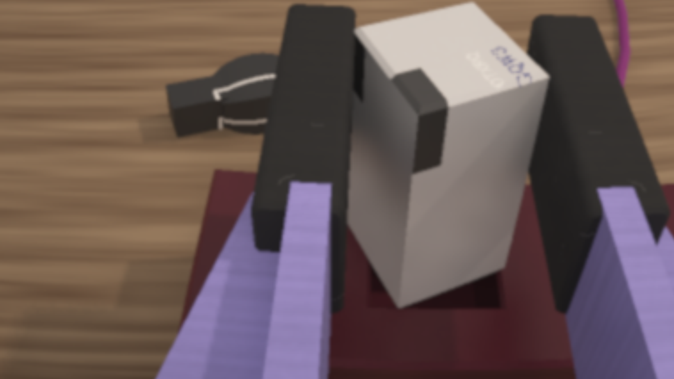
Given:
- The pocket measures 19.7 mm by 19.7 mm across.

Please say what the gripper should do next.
Turn the gripped piece 25° clockwise, as seen from its rear end. Move the gripped piece 2 mm to the right and 1 mm toward the viewer. Then slide it straight in.
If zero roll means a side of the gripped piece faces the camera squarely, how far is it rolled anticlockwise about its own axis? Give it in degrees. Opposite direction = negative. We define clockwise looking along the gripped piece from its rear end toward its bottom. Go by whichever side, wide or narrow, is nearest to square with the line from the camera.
33
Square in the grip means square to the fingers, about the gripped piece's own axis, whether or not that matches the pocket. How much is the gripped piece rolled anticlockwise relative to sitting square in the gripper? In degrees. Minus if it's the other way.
25
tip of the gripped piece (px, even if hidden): (424, 248)
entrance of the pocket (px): (433, 255)
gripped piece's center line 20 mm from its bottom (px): (435, 159)
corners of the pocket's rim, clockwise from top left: (372, 208), (489, 211), (502, 306), (370, 304)
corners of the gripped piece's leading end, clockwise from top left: (353, 227), (445, 197), (497, 268), (400, 305)
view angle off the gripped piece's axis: 40°
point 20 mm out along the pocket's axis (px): (449, 167)
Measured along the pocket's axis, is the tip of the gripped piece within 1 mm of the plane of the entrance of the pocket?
yes
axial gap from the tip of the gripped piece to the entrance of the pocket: 0 mm
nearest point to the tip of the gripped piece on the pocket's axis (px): (434, 254)
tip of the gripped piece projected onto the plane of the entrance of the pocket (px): (424, 249)
